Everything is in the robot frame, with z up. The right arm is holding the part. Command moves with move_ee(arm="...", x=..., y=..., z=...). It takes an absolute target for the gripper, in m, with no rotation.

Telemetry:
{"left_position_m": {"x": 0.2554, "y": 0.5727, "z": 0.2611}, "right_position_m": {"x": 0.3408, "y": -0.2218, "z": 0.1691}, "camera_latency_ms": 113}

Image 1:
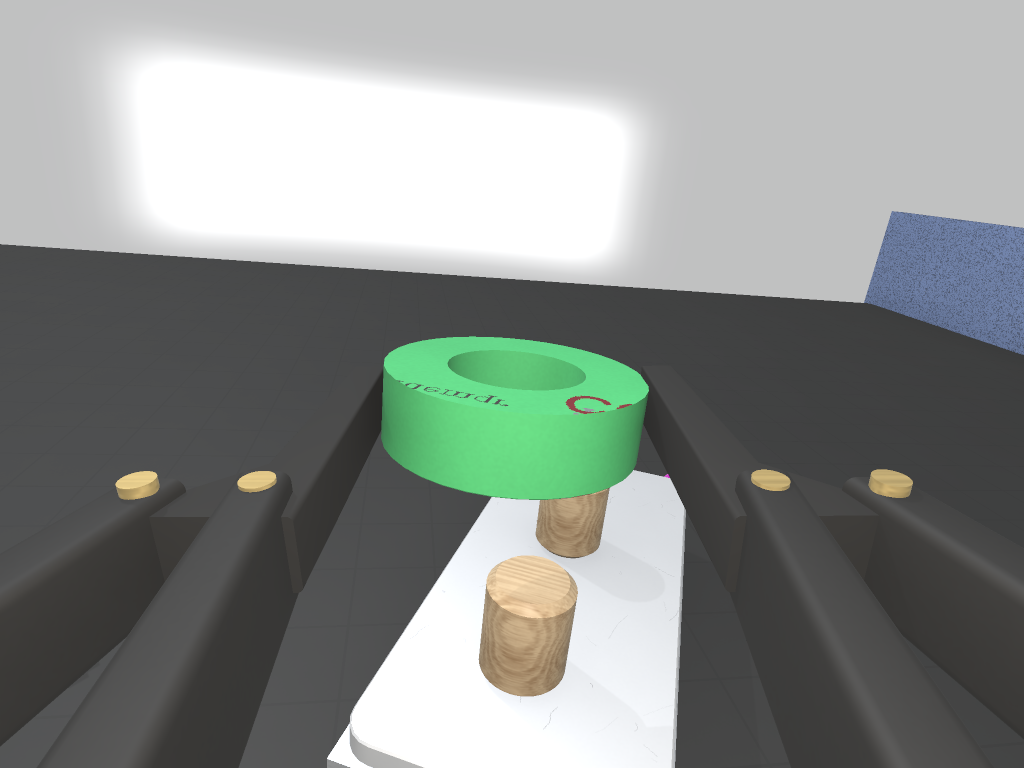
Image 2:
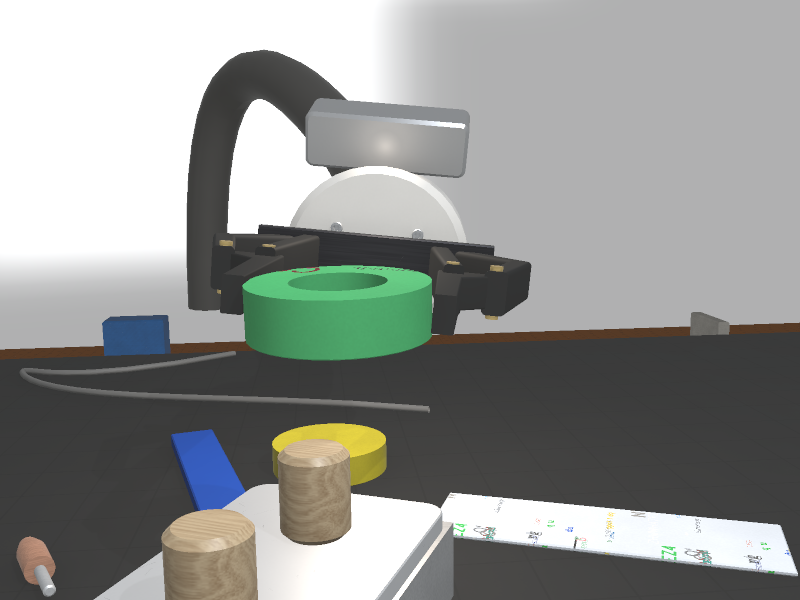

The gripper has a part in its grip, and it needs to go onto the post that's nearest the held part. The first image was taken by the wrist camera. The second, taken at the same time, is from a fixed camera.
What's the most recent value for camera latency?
113 ms
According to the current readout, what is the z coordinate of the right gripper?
0.1691 m
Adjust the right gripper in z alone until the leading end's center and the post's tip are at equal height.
move_ee(arm="right", x=0.3408, y=-0.2218, z=0.1347)
